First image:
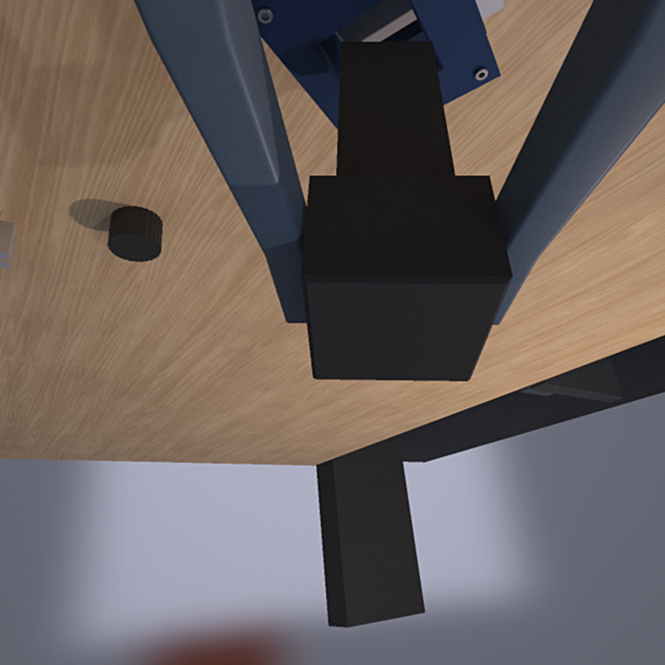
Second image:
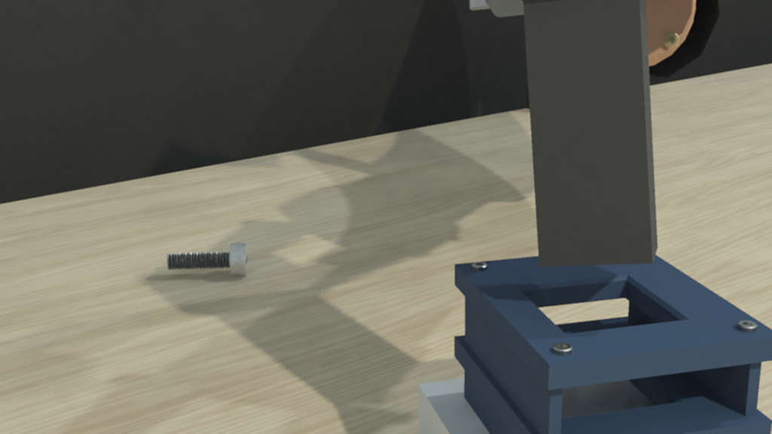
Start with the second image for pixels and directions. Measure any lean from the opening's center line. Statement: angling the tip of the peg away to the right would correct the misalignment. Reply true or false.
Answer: false

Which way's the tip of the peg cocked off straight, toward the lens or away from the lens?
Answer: Toward

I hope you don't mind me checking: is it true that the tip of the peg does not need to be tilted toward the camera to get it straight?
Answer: Yes
